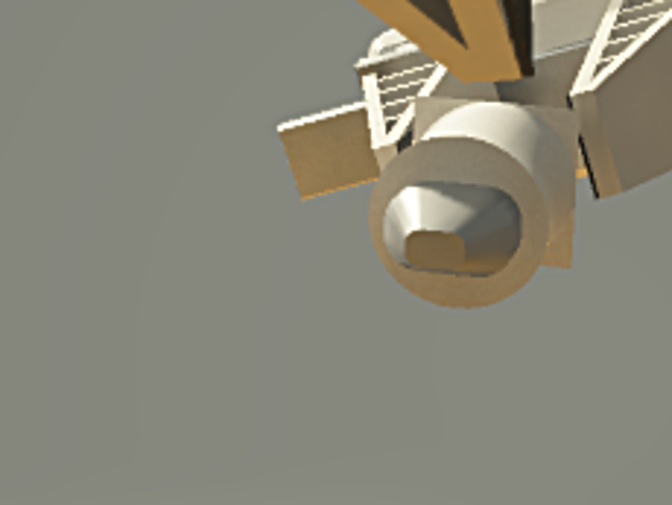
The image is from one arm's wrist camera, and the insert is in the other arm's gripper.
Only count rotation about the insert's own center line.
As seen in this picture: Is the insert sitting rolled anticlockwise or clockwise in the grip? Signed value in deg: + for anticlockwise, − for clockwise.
-20
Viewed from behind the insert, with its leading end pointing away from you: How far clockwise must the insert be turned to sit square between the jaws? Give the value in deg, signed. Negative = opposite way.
20
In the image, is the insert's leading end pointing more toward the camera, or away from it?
Toward
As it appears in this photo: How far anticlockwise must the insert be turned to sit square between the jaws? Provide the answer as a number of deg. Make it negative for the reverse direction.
20
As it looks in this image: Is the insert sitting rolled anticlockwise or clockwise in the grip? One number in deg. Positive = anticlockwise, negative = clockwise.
-20
